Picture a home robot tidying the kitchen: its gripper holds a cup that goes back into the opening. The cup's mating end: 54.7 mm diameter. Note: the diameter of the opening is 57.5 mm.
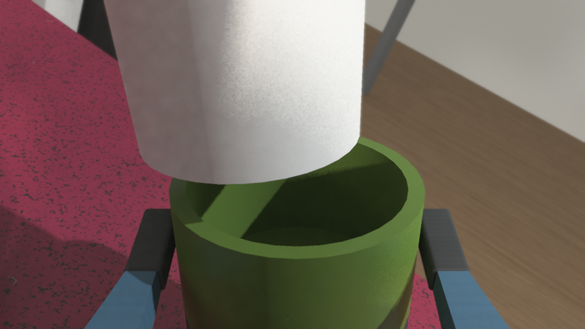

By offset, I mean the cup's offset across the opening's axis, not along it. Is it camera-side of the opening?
No.
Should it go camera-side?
Yes.
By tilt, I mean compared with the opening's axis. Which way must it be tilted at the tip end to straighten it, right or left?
left
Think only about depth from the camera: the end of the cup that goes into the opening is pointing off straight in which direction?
Toward the camera
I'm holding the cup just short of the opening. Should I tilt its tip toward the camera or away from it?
Away from the camera.
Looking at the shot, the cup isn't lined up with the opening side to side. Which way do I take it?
Right
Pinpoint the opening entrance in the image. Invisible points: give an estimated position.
(297, 179)
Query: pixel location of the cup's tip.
(250, 133)
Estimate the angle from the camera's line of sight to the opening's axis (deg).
60
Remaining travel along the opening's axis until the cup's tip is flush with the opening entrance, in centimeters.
1.27 cm
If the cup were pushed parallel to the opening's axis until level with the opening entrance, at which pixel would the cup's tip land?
(252, 177)
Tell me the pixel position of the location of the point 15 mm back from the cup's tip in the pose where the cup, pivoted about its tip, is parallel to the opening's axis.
(248, 76)
